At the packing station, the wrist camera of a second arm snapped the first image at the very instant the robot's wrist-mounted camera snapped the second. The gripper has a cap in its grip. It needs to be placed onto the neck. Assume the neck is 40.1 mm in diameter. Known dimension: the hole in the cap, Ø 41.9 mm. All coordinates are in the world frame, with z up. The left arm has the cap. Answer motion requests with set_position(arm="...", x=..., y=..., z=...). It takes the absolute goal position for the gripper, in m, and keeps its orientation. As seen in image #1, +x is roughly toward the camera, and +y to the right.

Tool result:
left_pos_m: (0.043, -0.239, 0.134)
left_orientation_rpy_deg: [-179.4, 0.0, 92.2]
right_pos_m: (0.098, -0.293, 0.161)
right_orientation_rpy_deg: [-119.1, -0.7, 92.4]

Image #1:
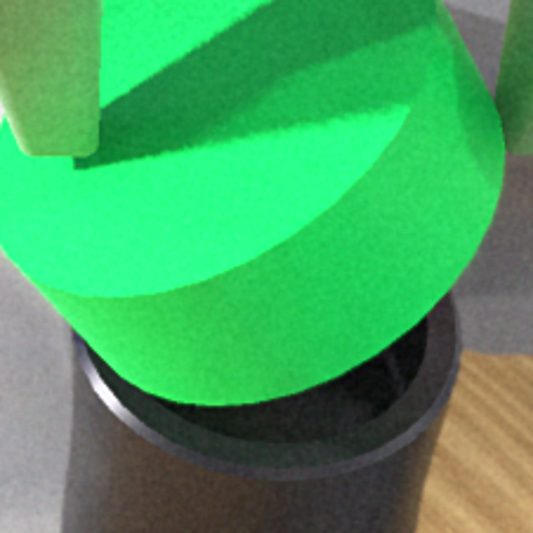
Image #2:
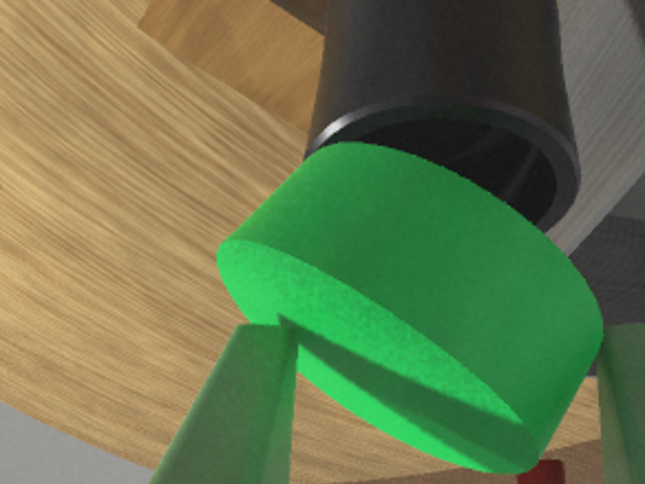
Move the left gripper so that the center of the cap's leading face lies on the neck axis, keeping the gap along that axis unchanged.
set_position(arm="left", x=0.045, y=-0.239, z=0.134)

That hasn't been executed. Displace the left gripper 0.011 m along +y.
set_position(arm="left", x=0.043, y=-0.228, z=0.134)
